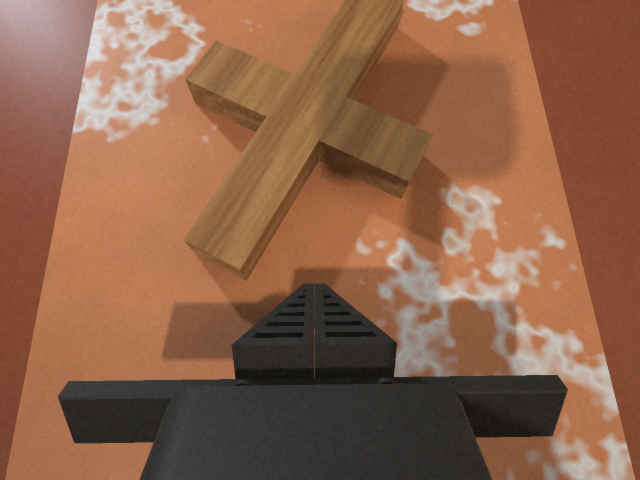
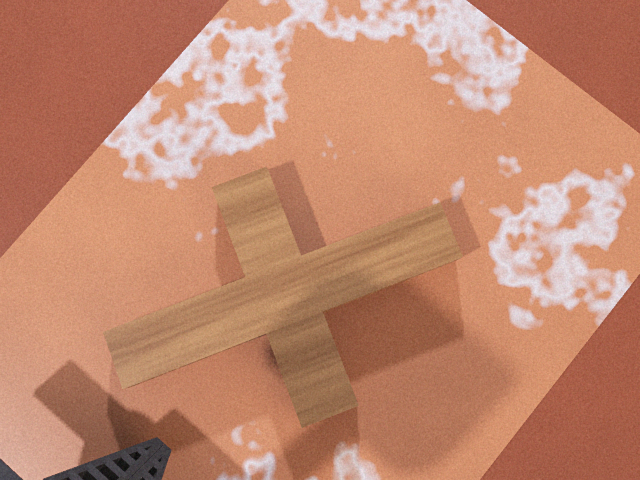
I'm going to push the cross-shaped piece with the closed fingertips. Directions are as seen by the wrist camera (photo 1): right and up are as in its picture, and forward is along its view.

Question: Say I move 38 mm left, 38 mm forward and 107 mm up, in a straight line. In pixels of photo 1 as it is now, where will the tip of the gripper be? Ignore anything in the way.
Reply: (229, 45)

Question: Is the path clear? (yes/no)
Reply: no

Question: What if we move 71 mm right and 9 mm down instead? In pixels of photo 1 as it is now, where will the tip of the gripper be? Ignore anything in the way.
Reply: (515, 327)

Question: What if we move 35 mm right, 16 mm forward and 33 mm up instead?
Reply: (405, 211)
